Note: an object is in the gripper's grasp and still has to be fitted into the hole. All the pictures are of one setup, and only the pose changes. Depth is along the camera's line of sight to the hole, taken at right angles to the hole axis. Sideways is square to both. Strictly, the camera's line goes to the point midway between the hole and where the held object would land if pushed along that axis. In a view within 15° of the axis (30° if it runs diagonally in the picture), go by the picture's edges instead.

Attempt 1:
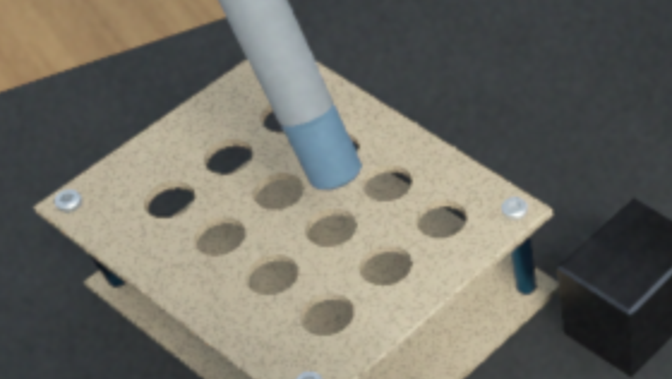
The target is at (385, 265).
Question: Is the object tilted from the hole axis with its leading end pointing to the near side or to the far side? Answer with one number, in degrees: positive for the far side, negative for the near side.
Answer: -20
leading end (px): (338, 178)

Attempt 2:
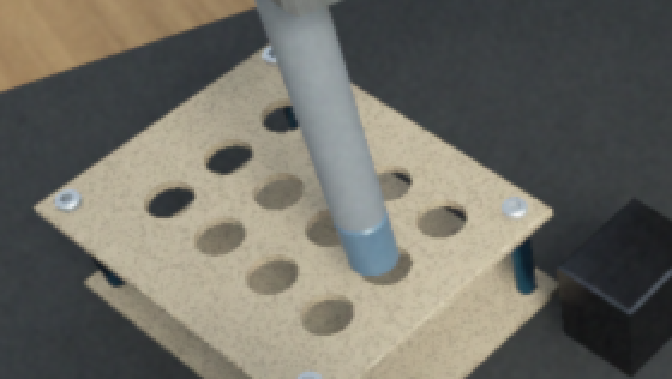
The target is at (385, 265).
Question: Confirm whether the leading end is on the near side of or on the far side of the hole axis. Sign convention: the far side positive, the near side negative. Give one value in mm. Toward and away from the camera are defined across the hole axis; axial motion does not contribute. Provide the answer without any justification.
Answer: -3
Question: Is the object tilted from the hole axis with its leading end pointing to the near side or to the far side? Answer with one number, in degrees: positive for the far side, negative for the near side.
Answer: 0
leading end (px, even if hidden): (374, 259)

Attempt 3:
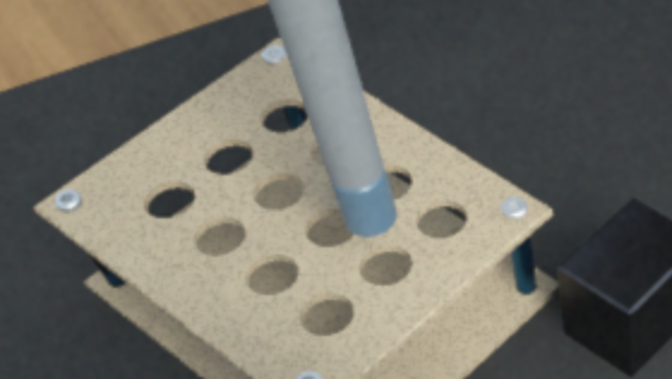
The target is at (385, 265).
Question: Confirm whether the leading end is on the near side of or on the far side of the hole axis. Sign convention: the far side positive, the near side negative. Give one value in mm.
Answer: 0
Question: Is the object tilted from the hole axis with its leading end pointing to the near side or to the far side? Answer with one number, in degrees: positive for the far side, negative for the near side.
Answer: 0
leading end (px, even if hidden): (371, 220)

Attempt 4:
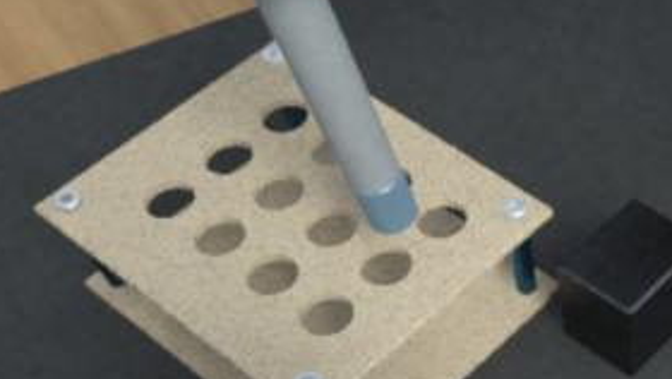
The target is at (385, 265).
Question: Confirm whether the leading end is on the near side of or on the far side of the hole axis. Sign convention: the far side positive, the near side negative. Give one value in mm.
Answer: 2
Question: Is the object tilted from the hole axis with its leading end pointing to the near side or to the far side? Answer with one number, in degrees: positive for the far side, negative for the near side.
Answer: 3
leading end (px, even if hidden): (394, 216)

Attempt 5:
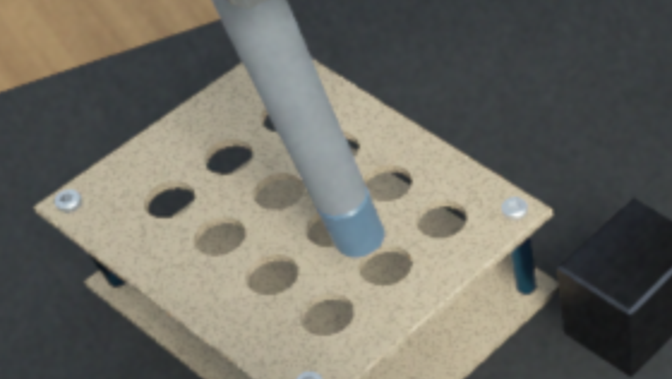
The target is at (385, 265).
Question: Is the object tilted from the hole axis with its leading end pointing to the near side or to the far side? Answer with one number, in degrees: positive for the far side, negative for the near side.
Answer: 2
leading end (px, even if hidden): (361, 239)

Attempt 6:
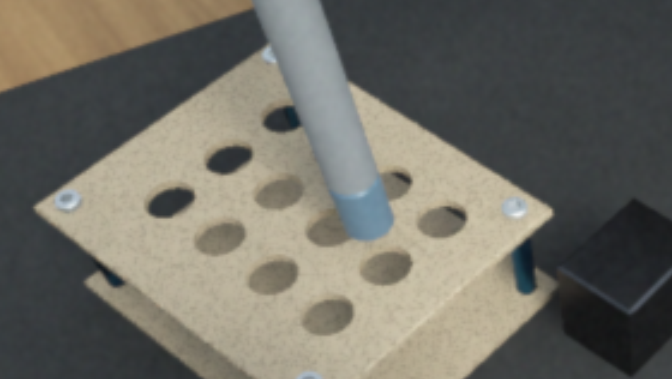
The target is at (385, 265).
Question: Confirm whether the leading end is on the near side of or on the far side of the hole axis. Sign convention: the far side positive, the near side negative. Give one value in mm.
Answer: 6
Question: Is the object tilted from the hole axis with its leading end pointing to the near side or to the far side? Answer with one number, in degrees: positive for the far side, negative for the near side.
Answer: -2
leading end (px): (370, 226)

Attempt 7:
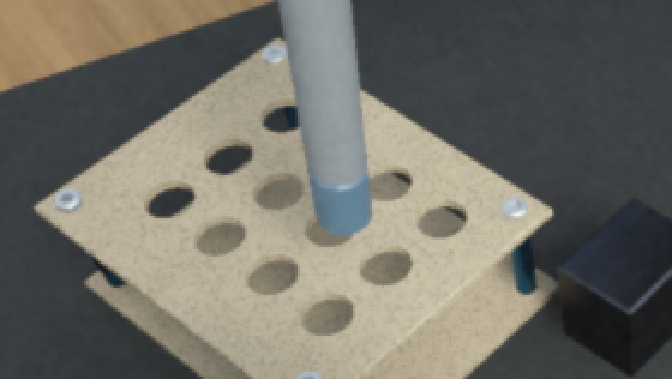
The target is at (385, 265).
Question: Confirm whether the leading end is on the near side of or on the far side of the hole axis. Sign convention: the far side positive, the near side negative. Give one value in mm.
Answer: -6
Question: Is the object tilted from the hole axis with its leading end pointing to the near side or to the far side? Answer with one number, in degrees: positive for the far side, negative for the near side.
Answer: 4
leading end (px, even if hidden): (344, 216)

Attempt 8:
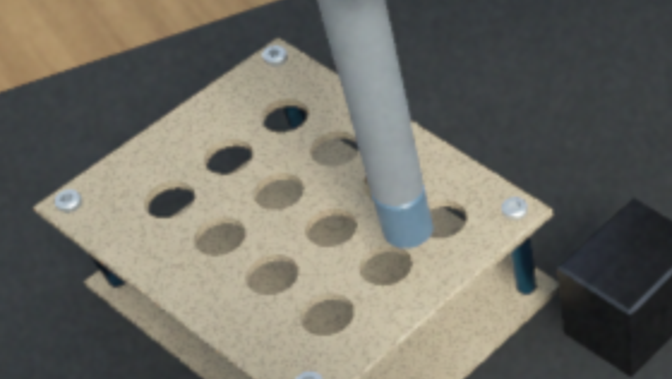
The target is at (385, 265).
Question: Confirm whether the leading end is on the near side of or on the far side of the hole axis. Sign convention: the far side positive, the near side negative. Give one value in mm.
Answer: 3
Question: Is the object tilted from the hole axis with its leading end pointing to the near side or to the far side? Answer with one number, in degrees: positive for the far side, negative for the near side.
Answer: 3
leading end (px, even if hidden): (408, 231)
